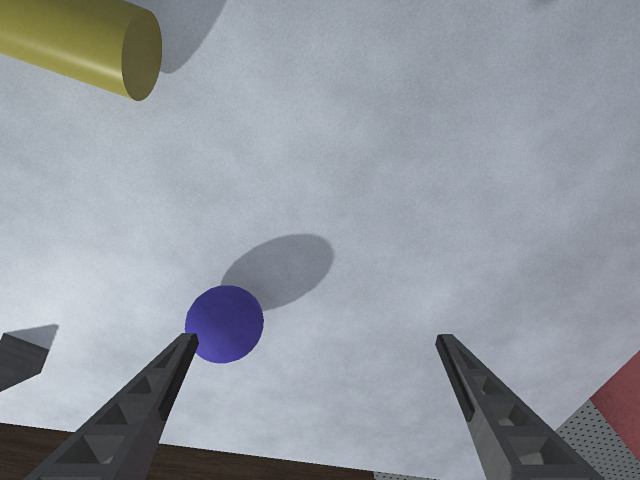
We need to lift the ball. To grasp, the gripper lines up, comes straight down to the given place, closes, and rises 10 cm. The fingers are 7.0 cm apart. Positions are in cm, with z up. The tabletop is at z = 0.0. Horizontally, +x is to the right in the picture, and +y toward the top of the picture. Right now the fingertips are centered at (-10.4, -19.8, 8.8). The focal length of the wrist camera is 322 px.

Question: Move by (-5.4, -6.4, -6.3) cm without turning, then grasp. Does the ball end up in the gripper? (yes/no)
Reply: yes

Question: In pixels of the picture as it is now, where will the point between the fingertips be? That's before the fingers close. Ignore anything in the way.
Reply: (222, 336)

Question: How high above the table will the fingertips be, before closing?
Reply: 2.5 cm

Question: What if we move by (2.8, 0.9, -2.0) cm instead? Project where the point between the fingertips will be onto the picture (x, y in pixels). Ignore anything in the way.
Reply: (400, 274)

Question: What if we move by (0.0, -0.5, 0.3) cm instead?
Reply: (317, 357)

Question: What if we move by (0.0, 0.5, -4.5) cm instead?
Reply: (317, 246)

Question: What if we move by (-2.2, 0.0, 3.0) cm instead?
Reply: (211, 447)

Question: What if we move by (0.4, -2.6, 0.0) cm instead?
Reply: (329, 395)

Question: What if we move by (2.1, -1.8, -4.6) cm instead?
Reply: (365, 289)
